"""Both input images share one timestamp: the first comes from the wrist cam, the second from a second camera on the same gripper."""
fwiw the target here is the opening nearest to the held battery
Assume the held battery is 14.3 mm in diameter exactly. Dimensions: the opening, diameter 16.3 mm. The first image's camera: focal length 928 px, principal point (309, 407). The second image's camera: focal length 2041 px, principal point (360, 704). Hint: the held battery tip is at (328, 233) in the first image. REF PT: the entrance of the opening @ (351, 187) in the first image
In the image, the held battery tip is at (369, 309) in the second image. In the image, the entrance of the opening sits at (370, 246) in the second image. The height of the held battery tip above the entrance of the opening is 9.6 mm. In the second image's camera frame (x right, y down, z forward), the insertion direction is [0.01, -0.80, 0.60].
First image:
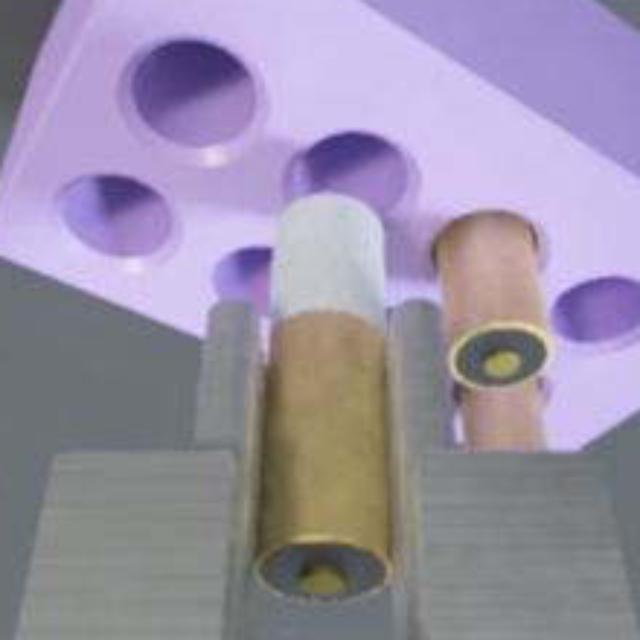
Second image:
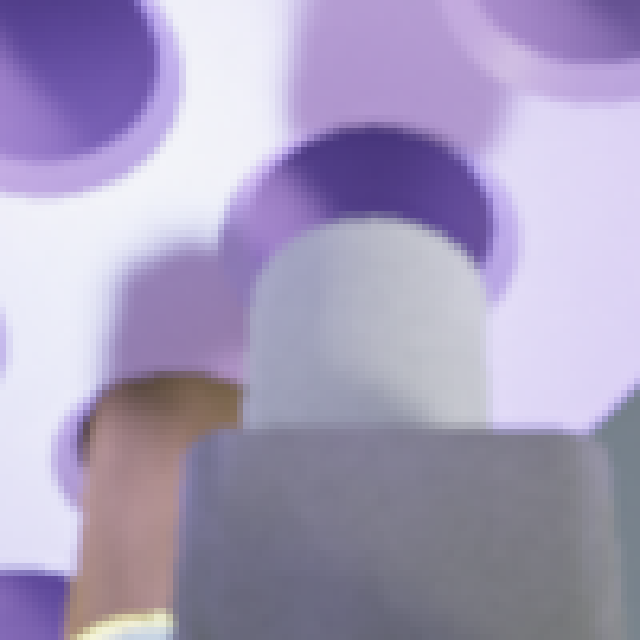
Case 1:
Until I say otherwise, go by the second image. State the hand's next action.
Move the held battery 3.3 mm further from the camera. Then guide it straight in.
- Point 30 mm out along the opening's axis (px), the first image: (356, 350)
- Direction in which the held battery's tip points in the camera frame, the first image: [0.02, -0.80, 0.60]
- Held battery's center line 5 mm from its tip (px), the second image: (369, 366)
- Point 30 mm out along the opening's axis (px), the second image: (366, 605)
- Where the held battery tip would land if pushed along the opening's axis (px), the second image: (370, 206)
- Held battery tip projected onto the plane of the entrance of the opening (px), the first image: (328, 186)

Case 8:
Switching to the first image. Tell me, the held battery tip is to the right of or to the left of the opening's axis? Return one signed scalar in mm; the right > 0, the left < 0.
-3.3
